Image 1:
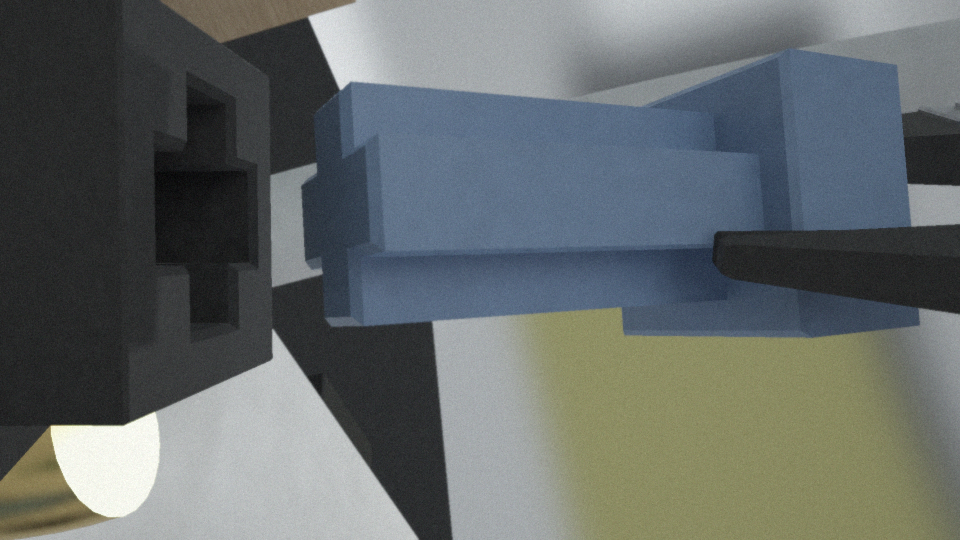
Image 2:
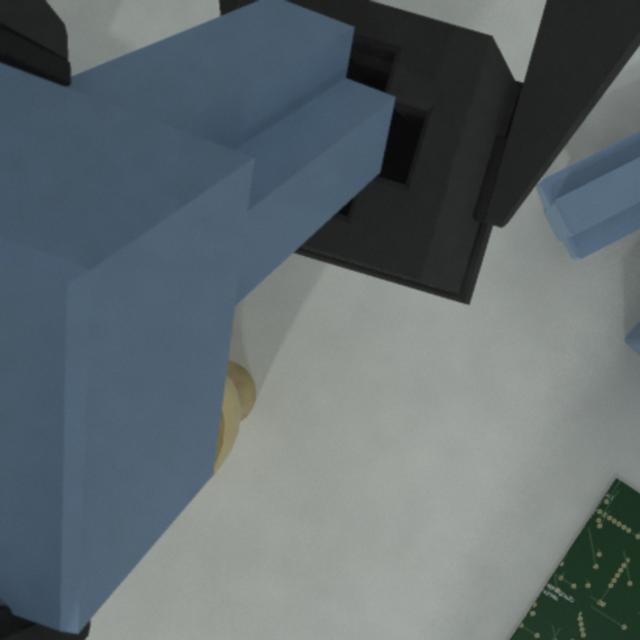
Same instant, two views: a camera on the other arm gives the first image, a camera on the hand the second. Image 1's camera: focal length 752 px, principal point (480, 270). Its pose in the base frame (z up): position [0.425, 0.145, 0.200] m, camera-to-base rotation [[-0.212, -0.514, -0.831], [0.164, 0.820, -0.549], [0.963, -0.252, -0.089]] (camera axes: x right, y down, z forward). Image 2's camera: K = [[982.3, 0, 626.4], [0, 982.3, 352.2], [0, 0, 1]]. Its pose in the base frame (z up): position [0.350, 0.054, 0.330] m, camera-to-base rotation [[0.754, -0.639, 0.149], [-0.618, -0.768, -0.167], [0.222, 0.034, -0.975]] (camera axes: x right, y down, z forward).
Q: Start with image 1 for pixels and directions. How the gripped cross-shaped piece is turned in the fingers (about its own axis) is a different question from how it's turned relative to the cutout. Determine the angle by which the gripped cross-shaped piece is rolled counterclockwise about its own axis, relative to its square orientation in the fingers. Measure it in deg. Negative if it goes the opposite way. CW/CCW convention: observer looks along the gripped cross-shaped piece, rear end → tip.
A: -26
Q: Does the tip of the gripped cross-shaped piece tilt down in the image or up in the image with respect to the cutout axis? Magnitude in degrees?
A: Up, 1 deg
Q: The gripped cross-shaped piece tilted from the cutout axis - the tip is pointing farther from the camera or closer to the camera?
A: Closer
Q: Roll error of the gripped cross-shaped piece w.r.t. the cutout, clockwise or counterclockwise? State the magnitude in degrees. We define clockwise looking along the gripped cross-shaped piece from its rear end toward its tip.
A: Clockwise, 5 deg
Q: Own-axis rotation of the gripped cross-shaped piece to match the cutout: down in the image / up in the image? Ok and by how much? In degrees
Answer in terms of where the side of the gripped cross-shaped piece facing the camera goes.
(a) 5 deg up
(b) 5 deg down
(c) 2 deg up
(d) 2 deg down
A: b
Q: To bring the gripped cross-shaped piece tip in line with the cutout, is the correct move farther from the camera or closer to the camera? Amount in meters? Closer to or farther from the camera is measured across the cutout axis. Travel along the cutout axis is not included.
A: 0.0000 m
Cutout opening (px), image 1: (214, 211)
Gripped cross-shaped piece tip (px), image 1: (331, 210)
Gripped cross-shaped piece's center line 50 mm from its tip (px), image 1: (658, 211)
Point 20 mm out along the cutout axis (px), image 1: (382, 209)
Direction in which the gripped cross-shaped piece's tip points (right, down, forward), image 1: [-0.88, 0.03, -0.47]
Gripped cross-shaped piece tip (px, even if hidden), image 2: (302, 100)
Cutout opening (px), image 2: (333, 122)
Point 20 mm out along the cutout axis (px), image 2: (287, 89)
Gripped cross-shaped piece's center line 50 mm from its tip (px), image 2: (92, 234)
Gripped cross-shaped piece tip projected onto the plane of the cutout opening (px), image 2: (333, 122)
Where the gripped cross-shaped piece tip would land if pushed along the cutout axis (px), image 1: (214, 211)
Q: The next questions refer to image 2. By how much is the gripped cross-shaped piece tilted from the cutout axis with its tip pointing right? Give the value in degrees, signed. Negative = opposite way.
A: +8
